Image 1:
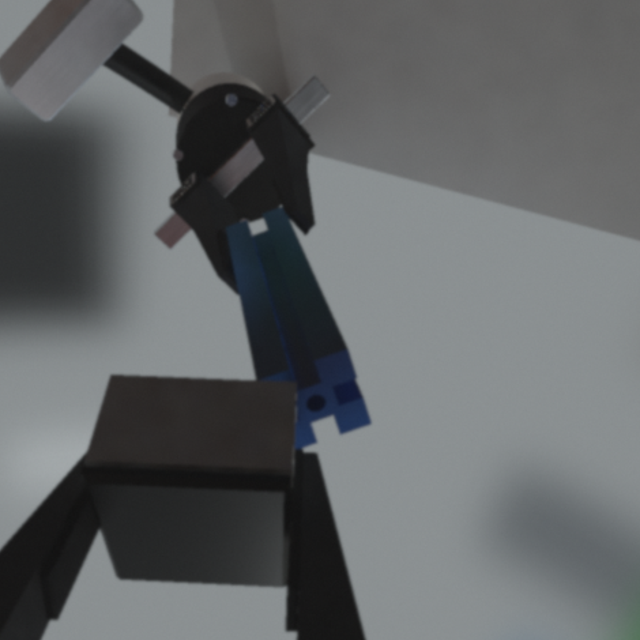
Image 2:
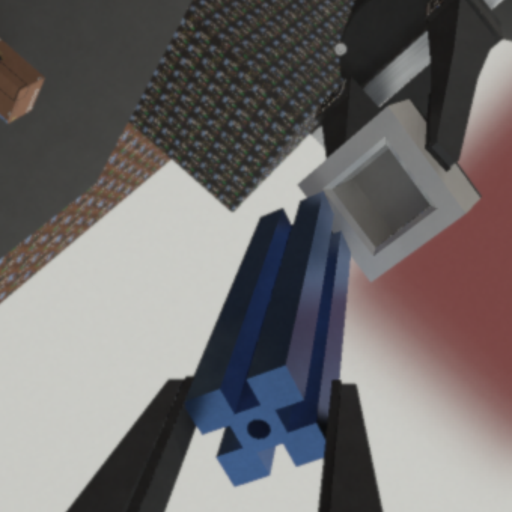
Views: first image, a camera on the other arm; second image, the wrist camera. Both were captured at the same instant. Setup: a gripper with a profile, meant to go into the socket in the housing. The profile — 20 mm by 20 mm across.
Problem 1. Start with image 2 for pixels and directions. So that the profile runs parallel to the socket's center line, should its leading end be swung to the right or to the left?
Right
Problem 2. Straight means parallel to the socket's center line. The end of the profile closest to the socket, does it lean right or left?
It leans left.
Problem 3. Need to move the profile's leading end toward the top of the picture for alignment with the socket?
Yes
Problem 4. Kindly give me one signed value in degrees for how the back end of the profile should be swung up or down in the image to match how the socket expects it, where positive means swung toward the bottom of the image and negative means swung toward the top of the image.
-5°
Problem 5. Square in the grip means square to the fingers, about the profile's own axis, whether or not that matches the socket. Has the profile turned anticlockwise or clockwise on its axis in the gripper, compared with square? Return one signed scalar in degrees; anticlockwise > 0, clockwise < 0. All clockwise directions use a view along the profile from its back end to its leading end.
24
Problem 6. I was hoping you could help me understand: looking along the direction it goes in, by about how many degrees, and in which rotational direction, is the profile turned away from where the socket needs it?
18° clockwise
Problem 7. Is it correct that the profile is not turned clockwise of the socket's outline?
No
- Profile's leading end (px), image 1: (316, 403)
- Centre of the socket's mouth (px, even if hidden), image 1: (210, 437)
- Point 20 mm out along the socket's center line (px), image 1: (220, 371)
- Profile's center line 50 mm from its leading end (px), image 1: (284, 306)
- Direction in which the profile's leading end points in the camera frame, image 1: [0.14, 0.53, -0.84]
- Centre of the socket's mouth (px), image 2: (378, 198)
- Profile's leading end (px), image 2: (306, 234)
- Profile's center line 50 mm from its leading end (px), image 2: (288, 308)
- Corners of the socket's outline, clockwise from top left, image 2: (329, 190), (384, 144), (429, 207), (373, 249)
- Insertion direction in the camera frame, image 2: [0.32, -0.38, 0.87]
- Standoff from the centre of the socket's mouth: 7.0 mm
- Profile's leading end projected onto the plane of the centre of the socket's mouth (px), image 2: (315, 229)
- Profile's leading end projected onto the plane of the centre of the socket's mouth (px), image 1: (315, 428)
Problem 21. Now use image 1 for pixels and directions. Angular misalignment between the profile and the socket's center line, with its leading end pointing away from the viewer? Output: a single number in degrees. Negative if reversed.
-16
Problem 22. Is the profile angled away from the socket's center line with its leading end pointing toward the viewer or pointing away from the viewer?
Toward
